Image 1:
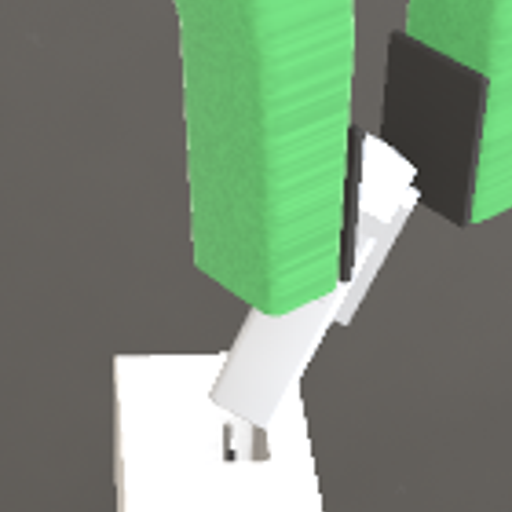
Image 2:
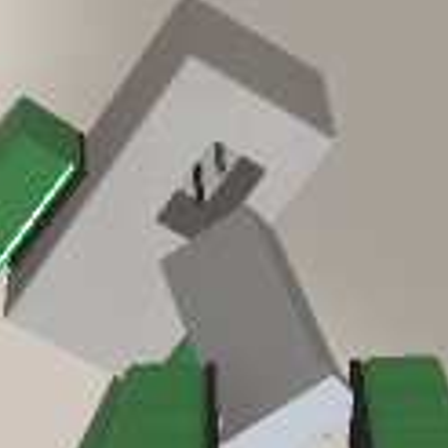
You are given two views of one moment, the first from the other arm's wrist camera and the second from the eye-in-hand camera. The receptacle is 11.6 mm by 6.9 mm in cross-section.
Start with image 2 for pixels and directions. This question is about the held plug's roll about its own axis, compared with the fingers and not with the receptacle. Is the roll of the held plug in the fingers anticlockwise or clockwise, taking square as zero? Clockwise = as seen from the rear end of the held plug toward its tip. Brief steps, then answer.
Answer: Across its tip, its midline runs from (173, 276) to (262, 216)
Square in the fingers, that would run from (164, 258) to (269, 234)
So it's rolled about 30° anticlockwise
So: anticlockwise
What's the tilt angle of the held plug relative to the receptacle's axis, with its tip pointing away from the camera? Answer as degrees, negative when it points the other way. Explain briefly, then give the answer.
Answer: Tip at (217, 246)
20 mm back along its center line: (277, 387)
If it were straight, that would be at (224, 354)
The difference has a component of 44.0 px further from the camera
At about 8.55 px/mm, that's 44.0 / 8.55 = 5.1 mm
Its rear end leans asin(5.1 / 20) = 15° that way, so its tip points nearer to the camera
So: -15
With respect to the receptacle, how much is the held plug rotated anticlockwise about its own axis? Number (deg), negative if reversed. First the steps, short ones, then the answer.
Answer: Across its tip, its midline runs from (173, 276) to (262, 216)
Matched to the receptacle, that would run from (187, 283) to (248, 208)
So it's rolled about 23° clockwise
So: -23
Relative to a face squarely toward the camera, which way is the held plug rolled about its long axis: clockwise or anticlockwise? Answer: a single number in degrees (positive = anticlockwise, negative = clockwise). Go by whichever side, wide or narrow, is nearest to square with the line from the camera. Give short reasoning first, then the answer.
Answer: Across its tip, its midline runs from (173, 276) to (262, 216)
Square to the camera, that would run from (167, 268) to (267, 225)
So it's rolled about 15° anticlockwise
So: +15
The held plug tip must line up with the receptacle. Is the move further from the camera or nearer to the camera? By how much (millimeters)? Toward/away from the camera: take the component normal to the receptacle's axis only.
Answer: nearer, 2.8 mm
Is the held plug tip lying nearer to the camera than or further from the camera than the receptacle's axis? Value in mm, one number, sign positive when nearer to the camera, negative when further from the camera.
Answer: -2.8
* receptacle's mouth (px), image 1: (230, 425)
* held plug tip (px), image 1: (254, 387)
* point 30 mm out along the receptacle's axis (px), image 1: (240, 150)
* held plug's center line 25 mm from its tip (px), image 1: (367, 174)
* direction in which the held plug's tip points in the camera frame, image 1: [-0.36, 0.70, 0.61]
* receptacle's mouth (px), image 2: (210, 195)
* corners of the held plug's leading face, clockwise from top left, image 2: (156, 260), (247, 200), (277, 233), (189, 291)
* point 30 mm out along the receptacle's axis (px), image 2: (220, 353)
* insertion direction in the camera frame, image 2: [-0.04, -0.56, 0.83]
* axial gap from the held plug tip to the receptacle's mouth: 6.0 mm
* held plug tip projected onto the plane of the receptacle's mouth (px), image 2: (215, 217)
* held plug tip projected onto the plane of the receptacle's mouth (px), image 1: (251, 437)
